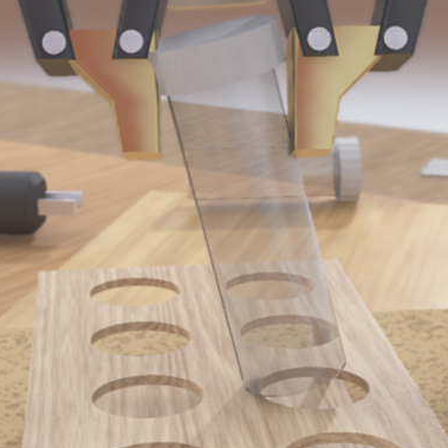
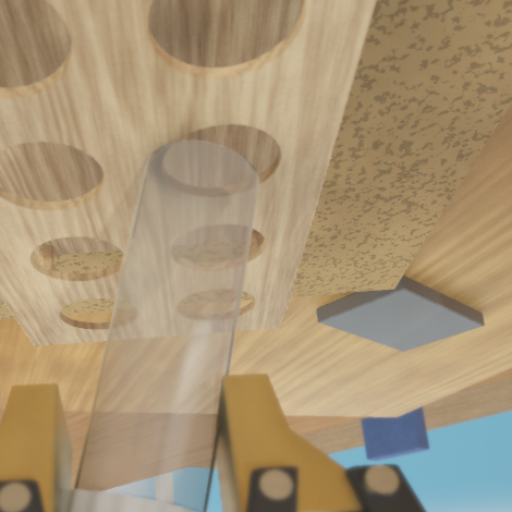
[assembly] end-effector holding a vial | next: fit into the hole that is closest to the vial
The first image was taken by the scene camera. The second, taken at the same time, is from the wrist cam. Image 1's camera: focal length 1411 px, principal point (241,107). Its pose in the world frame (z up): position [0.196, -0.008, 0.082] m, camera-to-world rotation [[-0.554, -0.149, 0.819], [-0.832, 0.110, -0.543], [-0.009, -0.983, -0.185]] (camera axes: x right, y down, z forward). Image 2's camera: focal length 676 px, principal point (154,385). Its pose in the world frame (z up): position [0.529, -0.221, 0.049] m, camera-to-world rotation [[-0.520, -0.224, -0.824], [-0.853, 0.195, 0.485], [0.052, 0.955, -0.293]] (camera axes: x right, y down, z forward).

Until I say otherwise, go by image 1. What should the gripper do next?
Tilt the vial's tail end 13° right, pivoting on its tip. Shift the vial 3.9 mm right. Then guide it straight in.
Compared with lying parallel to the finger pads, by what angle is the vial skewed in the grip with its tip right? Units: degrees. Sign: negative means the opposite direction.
13
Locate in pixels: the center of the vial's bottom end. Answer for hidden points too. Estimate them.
(295,375)
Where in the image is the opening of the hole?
(313,387)
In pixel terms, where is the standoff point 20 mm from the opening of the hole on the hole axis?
(314,296)
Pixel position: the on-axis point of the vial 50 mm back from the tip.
(238,150)
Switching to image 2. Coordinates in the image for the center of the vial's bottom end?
(202,174)
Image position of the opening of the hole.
(221,163)
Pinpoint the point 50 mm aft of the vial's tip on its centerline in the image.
(156,417)
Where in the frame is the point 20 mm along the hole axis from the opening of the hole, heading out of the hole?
(229,254)
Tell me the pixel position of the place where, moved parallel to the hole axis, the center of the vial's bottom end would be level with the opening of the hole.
(201,163)
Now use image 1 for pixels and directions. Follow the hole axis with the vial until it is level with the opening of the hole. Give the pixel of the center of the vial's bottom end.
(295,387)
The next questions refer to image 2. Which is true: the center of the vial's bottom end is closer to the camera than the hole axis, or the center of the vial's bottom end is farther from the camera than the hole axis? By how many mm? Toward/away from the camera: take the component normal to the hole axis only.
Closer, 0.9 mm
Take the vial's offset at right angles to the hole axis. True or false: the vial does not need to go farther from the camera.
False
